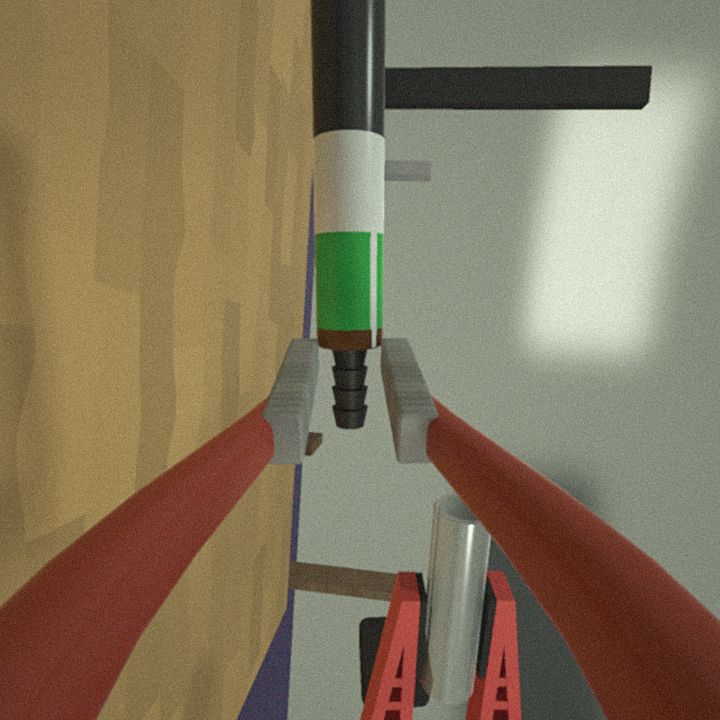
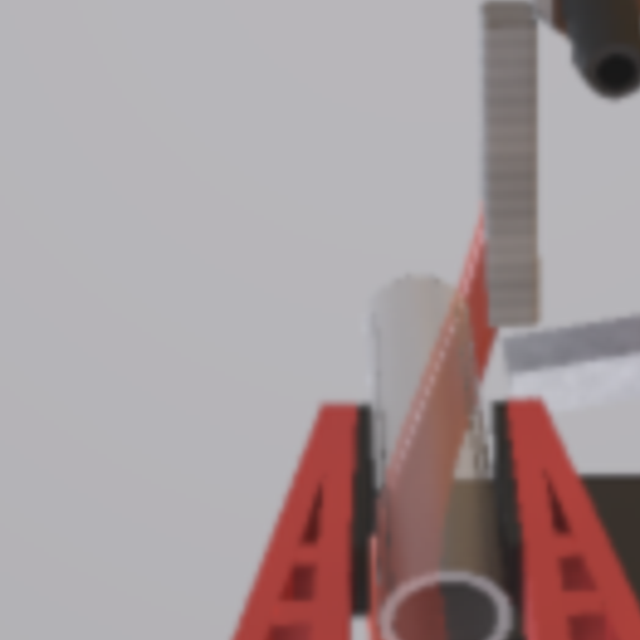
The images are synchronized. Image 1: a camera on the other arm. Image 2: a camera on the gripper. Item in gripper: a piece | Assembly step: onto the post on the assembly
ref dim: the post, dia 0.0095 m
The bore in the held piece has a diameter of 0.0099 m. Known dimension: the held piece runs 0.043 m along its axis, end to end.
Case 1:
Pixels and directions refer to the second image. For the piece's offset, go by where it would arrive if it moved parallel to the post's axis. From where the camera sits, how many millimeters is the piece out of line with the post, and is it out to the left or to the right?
26.4 mm, to the left
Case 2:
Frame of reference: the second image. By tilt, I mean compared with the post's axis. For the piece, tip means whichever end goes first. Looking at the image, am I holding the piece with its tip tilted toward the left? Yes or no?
Yes
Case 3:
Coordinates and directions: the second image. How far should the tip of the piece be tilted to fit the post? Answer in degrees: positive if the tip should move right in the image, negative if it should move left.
+2.8°
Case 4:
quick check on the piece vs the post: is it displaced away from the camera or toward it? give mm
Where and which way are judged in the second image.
away from the camera, 24.1 mm
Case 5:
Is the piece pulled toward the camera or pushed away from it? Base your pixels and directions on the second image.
pushed
